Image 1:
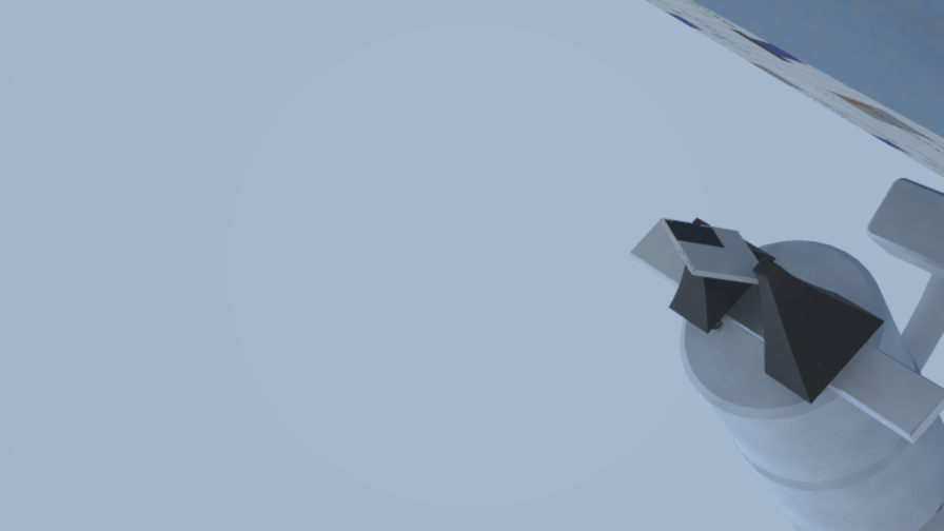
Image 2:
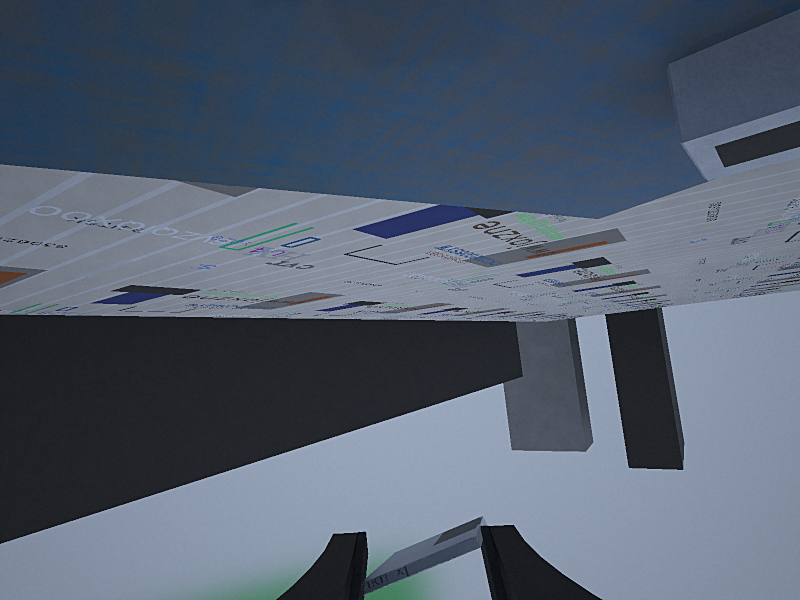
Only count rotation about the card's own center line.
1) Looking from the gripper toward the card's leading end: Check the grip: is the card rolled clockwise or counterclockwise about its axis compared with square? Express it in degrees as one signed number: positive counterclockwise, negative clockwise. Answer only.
19
